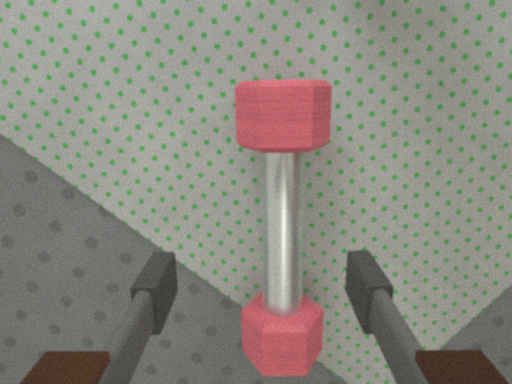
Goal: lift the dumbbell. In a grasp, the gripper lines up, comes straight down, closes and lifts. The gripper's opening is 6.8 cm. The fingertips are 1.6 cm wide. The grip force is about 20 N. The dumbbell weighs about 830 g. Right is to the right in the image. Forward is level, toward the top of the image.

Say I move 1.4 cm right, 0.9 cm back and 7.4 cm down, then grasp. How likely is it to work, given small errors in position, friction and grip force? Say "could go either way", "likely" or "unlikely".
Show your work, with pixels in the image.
Open fingertips: [228, 228] and [341, 227]
Their height above the table: 1.9 cm
Way in: clear.
The fingers overlap it by 1.5 cm from their tips.
Width at the pads: 2.3 cm
Once gripped, the pads press on it head-on.
Weight: about 830 g
Center of mass: [282, 231], 0.1 cm horizontally from the middle of where it's gripped
The pads can hold that.
Answer: likely

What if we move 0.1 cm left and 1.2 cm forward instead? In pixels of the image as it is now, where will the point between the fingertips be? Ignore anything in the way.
[259, 243]

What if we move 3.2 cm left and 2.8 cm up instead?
[163, 310]

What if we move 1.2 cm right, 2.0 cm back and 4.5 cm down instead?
[283, 266]

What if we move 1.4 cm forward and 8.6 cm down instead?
[260, 184]

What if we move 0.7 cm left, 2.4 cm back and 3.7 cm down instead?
[246, 280]

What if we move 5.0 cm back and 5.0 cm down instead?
[260, 310]

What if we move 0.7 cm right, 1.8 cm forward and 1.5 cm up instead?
[282, 247]
